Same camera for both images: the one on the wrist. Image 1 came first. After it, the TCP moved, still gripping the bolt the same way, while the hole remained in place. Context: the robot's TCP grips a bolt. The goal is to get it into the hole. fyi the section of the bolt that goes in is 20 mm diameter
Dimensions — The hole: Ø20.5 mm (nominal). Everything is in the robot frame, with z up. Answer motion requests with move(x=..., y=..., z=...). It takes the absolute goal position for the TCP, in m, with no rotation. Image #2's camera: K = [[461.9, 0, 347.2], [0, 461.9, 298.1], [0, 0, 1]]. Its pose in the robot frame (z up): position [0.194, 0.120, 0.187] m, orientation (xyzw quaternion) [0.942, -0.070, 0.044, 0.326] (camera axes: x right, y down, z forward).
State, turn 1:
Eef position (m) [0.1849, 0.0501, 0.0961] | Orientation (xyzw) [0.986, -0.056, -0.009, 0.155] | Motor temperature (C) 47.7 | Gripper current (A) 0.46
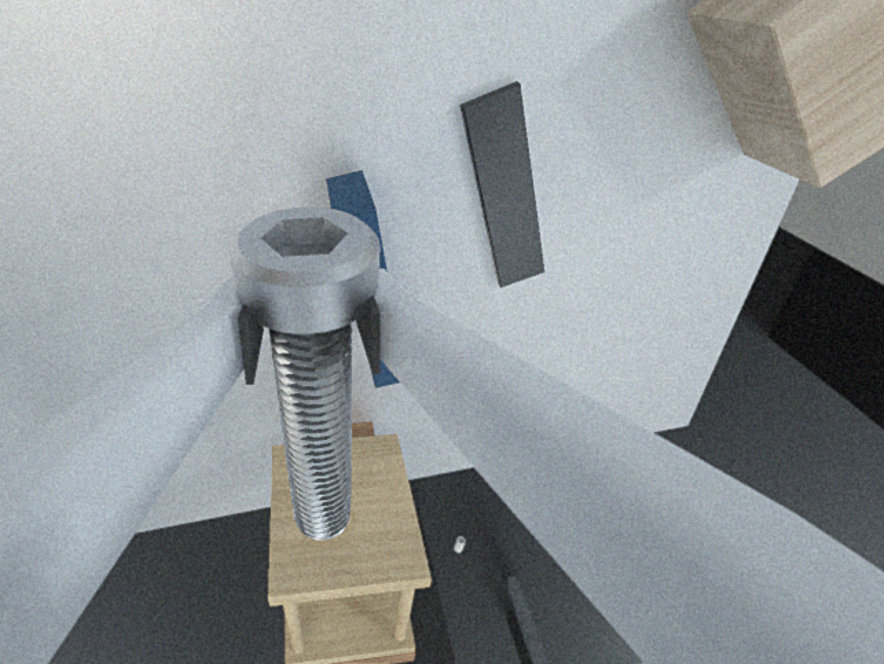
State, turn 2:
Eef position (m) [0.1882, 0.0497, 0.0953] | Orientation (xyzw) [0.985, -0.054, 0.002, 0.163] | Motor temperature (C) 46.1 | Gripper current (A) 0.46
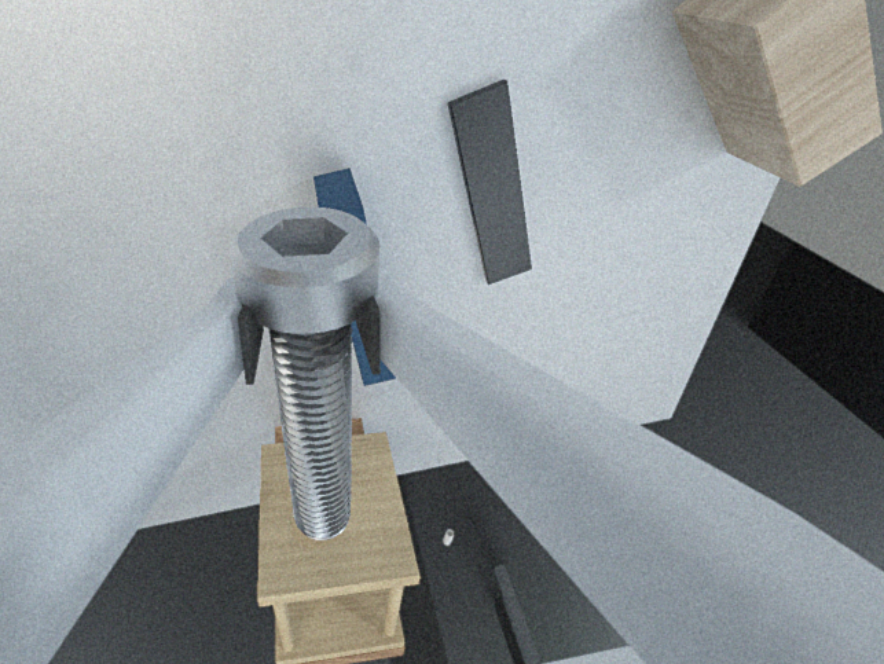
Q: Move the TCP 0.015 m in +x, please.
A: move(x=0.2032, y=0.0497, z=0.0953)
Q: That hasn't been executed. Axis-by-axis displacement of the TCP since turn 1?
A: [0.0033, -0.0004, -0.0008]
